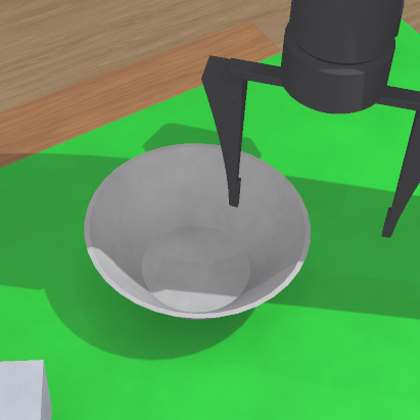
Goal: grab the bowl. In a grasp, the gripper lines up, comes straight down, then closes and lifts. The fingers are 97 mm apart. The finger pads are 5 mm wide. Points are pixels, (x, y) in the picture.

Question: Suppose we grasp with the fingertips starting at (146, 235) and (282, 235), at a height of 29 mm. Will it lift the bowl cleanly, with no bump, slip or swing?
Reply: No
